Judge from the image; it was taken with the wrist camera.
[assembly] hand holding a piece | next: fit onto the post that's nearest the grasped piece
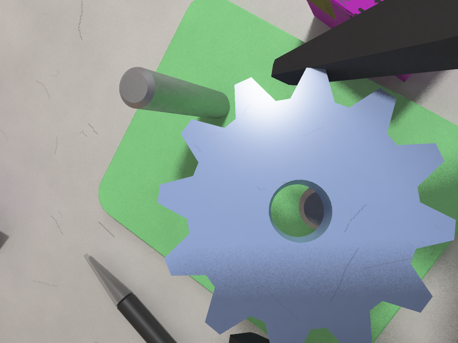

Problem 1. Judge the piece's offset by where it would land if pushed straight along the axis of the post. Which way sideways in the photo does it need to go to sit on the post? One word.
right
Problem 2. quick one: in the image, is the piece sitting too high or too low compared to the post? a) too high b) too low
a
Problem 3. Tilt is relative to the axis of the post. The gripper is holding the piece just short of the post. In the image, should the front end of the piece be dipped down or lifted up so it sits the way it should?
up
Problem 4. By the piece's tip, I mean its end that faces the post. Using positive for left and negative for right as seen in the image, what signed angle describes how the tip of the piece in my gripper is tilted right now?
12°
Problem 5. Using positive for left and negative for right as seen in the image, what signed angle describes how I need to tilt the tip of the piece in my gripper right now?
-12°
